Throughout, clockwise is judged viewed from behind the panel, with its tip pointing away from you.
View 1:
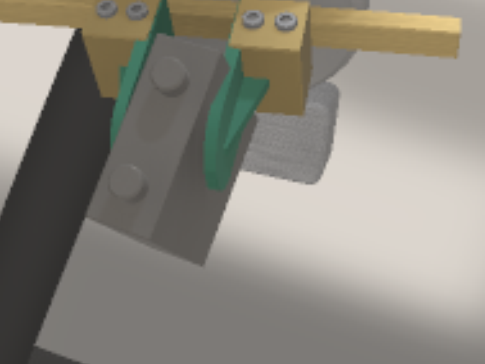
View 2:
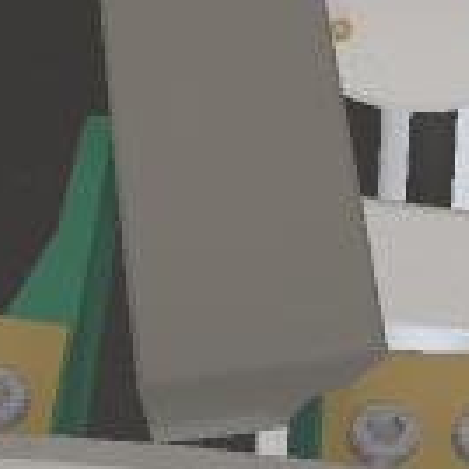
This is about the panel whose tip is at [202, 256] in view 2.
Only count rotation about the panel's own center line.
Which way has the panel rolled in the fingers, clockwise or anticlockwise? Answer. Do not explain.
Anticlockwise
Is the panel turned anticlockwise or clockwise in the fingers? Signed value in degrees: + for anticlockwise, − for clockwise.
12
